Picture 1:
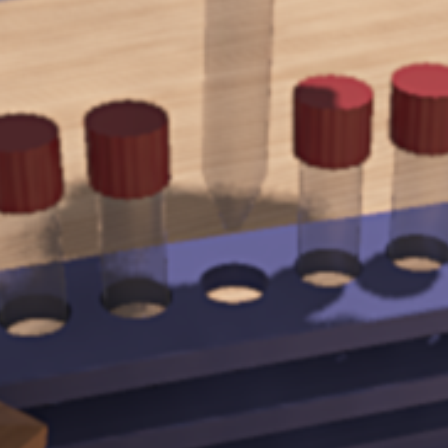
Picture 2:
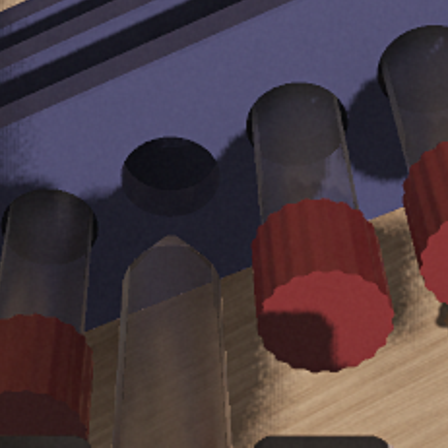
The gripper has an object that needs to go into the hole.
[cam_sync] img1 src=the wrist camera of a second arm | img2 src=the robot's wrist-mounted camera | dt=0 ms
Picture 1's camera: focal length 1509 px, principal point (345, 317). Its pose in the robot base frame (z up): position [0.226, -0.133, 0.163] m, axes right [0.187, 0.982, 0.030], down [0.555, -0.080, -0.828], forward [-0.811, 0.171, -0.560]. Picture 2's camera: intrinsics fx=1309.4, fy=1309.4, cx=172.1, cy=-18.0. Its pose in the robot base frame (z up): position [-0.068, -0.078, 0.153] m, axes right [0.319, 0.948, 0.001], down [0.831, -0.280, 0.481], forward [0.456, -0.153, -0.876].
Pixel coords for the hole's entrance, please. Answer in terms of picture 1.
(234, 281)
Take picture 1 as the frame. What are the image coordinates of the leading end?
(232, 228)
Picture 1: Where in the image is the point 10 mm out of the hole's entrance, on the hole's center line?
(233, 228)
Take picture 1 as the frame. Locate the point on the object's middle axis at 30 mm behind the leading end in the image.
(238, 39)
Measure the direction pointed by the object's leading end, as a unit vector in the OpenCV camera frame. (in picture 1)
[-0.06, 0.92, 0.39]
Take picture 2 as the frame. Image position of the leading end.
(171, 245)
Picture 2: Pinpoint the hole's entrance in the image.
(170, 177)
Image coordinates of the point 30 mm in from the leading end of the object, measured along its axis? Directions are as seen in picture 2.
(171, 413)
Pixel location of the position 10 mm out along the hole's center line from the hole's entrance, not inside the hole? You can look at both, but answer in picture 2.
(170, 233)
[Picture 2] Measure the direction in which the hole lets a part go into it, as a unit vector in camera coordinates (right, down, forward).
[0.00, -0.48, 0.88]
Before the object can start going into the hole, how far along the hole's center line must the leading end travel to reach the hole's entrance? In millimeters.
10.7 mm
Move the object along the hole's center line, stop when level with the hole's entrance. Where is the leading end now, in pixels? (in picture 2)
(171, 185)
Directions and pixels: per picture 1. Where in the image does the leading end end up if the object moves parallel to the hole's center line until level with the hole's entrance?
(233, 285)
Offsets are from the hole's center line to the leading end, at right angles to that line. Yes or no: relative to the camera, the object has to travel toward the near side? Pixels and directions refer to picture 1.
No
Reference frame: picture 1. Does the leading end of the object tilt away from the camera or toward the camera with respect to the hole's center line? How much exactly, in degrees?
toward, 11.1°
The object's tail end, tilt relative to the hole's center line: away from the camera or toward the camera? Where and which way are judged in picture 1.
away
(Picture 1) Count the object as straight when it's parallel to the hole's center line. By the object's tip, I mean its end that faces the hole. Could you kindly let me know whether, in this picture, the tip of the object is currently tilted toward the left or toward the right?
The tip is tilted toward the left.
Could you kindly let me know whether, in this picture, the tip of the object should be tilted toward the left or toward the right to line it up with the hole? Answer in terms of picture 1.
The tip should be tilted toward the right.
